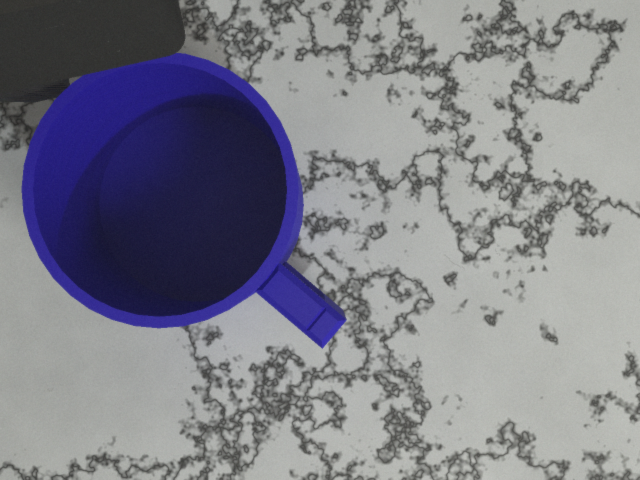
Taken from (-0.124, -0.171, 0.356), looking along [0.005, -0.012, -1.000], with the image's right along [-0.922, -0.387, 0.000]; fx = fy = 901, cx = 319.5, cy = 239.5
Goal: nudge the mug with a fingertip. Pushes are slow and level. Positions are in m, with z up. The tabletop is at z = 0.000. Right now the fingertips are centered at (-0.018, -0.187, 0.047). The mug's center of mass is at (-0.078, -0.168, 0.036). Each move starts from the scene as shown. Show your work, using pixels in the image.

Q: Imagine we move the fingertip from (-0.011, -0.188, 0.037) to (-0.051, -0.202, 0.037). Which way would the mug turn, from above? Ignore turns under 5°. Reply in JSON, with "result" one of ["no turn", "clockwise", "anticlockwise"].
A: Center of mass: (197, 209)
Path: (46, 85) to (163, 93)
Looking along the push, its line passes 0.041 m left of the center of mass.
Pushing on the left turns it clockwise.
Answer: {"result": "clockwise"}

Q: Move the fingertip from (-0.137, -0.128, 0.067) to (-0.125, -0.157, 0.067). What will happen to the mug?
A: Center of mass: (197, 209)
Path: (304, 390) to (304, 292)
Looking along the push, its line passes 0.039 m right of the center of mass.
Pushing on the right turns it counterclockwise.
Answer: It slides, and turns counterclockwise by about 15° (seen from above).

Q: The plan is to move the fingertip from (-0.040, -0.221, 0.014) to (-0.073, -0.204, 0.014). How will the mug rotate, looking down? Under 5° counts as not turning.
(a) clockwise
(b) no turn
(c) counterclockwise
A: Center of mass: (197, 209)
Path: (166, 45) to (229, 122)
Looking along the push, its line passes 0.029 m left of the center of mass.
Pushing on the left turns it clockwise.
Answer: a
